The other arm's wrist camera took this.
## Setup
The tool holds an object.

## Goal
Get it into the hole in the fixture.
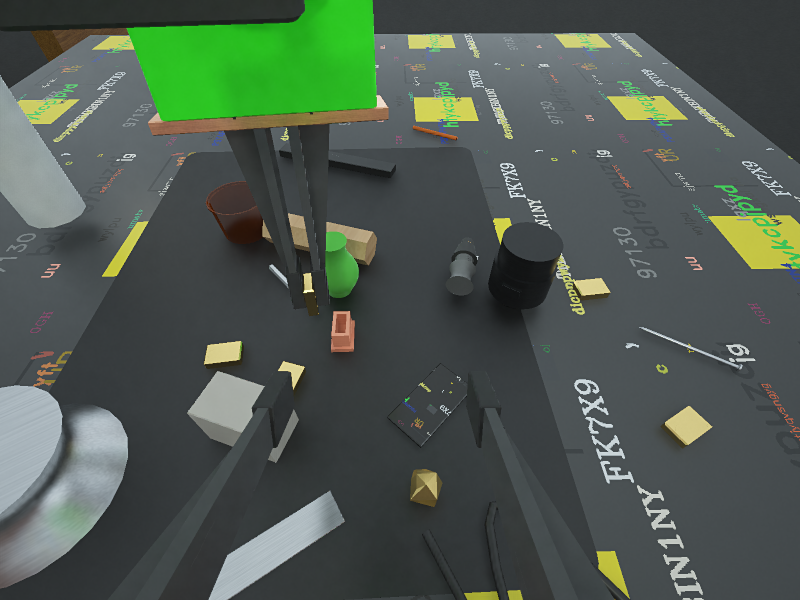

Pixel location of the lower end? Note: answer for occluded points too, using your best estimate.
(313, 307)
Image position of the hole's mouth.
(340, 323)
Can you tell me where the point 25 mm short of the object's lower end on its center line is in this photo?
(307, 281)
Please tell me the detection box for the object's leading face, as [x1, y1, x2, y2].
[309, 298, 317, 315]
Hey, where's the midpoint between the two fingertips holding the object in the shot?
(311, 297)
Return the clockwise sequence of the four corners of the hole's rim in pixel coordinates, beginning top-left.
(336, 314), (346, 313), (345, 332), (334, 333)
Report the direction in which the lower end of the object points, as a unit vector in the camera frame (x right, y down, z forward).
[-0.02, 0.66, 0.75]
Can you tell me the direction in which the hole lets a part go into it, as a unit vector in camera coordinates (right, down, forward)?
[0.00, 0.65, 0.76]
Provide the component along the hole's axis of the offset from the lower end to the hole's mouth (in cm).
2.19 cm
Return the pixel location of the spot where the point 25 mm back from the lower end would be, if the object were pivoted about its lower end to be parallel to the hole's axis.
(307, 281)
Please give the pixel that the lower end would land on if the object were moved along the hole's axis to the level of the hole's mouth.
(318, 326)
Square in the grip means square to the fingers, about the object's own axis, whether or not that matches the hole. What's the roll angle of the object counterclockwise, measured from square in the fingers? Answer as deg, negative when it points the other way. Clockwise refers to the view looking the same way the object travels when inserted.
0
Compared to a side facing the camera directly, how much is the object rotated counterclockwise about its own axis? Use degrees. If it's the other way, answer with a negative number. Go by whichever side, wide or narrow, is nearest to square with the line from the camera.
-6
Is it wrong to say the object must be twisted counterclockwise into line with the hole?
Yes
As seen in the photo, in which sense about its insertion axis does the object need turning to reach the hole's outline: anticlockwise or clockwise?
clockwise
